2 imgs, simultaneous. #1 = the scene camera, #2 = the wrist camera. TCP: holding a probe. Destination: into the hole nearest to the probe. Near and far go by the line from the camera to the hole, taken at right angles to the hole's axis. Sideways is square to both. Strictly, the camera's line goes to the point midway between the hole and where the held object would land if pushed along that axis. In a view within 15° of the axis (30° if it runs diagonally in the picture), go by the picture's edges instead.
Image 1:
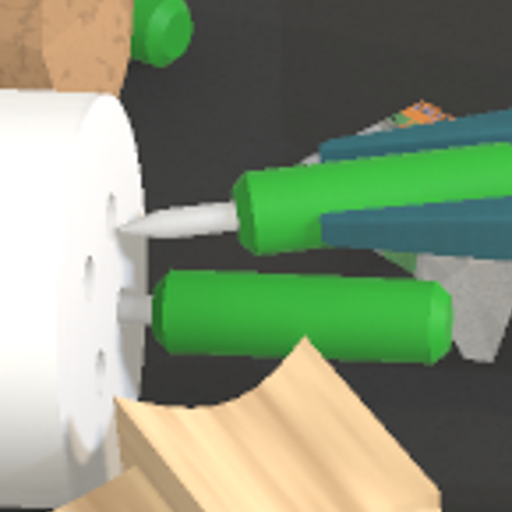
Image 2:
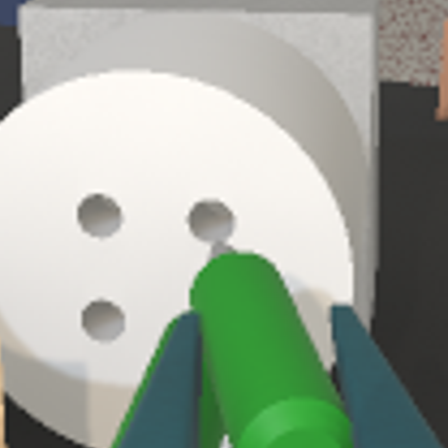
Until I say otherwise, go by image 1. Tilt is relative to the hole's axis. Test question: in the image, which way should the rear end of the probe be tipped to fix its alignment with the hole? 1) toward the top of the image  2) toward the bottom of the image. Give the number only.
2

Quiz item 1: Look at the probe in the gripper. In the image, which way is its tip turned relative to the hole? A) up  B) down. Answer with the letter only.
B

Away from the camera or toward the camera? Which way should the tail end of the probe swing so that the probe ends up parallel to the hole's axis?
Toward

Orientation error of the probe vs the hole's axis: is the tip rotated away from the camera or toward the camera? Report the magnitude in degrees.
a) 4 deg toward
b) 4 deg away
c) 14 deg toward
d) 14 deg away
c

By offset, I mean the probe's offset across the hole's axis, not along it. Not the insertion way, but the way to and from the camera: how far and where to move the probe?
2.1 mm closer to the camera
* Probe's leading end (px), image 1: (117, 229)
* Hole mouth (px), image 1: (111, 216)
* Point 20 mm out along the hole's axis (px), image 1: (254, 222)
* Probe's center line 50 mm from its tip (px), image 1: (471, 187)
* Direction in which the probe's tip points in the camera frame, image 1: [-0.95, 0.14, -0.29]
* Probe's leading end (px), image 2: (216, 241)
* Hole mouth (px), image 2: (211, 221)
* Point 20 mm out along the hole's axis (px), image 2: (184, 279)
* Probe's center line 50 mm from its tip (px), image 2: (286, 423)
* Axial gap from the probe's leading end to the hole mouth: 0.5 mm
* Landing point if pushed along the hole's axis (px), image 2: (217, 240)
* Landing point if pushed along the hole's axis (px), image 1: (113, 229)

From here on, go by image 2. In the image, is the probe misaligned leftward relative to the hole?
No
